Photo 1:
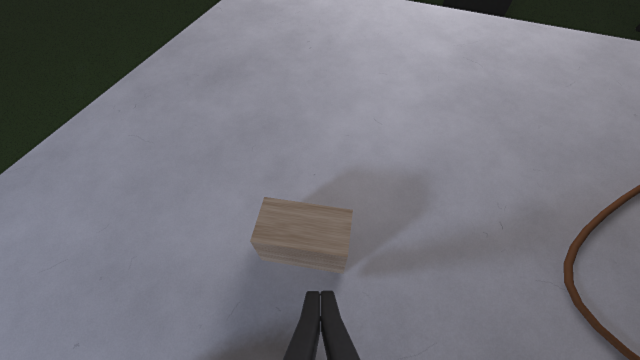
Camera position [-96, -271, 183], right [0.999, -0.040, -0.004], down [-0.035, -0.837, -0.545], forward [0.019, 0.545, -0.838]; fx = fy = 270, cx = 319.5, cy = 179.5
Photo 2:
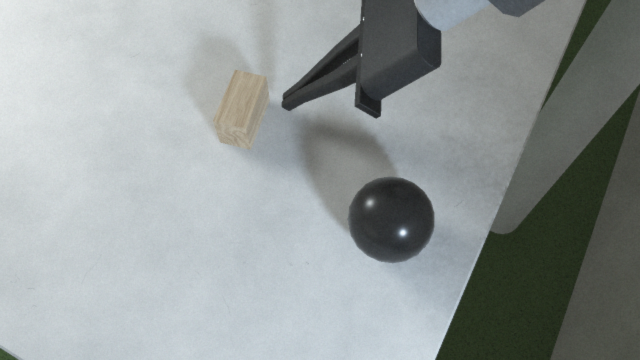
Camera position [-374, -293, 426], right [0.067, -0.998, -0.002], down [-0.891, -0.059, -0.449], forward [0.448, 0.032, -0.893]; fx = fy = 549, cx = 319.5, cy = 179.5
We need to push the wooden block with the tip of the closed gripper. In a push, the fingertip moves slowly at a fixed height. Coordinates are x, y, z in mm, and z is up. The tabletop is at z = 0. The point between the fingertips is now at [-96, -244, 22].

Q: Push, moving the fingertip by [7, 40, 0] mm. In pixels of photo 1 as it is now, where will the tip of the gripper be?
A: [328, 230]

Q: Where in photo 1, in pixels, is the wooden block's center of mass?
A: [304, 236]

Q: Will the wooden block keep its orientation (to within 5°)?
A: No.
